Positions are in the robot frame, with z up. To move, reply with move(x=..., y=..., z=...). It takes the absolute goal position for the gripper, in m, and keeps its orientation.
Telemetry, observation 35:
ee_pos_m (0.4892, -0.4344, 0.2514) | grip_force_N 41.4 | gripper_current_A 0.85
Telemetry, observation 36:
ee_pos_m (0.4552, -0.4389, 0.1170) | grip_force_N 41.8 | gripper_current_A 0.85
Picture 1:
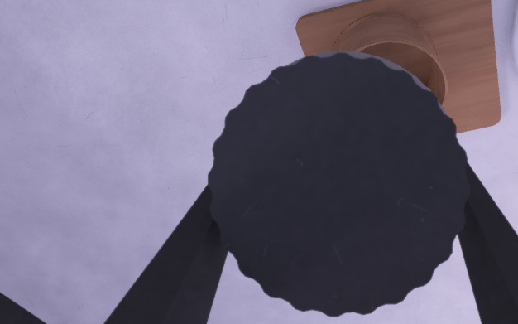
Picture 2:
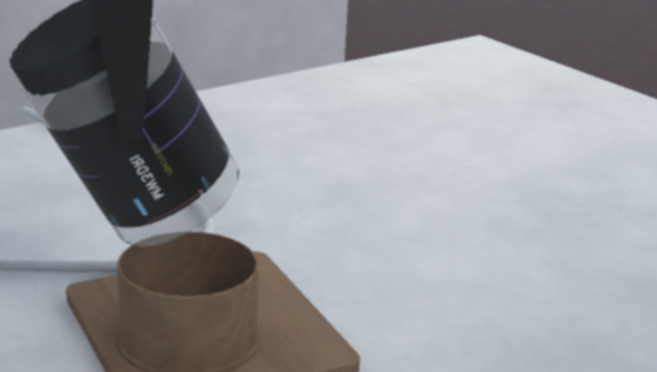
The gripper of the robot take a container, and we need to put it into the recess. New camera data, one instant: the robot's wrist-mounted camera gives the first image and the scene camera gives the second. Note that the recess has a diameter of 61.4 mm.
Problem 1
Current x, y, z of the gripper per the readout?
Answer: (0.4552, -0.4389, 0.1170)
